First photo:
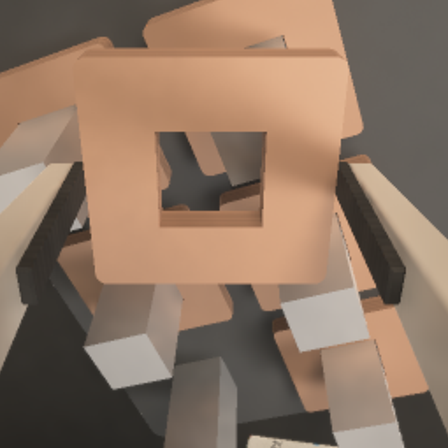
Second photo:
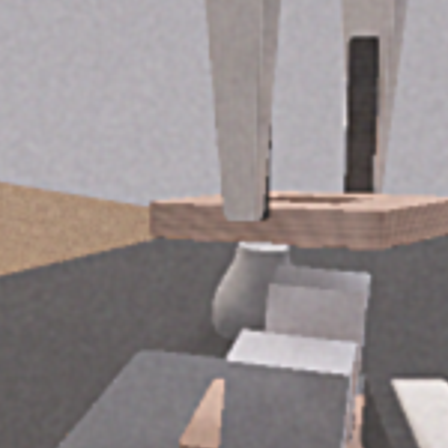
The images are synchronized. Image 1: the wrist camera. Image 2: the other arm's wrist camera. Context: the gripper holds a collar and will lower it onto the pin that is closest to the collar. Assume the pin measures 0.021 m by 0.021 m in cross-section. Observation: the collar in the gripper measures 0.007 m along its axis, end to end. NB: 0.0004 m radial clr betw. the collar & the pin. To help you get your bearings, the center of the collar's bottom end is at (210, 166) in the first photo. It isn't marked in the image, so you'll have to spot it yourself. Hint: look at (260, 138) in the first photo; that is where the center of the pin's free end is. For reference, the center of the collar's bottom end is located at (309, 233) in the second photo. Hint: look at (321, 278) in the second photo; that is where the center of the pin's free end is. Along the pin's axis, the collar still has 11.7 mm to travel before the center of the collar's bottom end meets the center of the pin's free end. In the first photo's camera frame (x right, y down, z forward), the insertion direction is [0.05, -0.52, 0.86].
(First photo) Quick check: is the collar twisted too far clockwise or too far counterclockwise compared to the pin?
clockwise

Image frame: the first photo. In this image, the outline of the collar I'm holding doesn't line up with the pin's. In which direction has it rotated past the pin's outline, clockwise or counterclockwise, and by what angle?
Clockwise, 20°.

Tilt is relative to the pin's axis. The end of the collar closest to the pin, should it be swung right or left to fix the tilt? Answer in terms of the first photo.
It should be swung right.

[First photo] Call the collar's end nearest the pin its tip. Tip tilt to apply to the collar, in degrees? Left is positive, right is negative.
-3°

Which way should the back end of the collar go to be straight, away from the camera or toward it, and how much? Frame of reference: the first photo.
Away from the camera, 6 degrees.

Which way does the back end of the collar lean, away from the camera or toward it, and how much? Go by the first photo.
Toward the camera, 6 degrees.

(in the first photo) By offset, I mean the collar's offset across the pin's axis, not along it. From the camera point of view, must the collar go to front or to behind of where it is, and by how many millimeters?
To front, 1 mm
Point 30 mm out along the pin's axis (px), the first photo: (264, 214)
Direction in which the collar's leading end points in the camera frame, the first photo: [0.00, -0.42, 0.91]
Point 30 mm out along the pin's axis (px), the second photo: (335, 143)
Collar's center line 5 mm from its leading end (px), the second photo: (310, 210)
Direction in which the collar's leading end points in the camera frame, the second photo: [0.00, 0.98, 0.21]
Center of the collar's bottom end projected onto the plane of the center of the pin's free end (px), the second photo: (304, 287)
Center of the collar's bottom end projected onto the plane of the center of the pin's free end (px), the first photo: (213, 140)
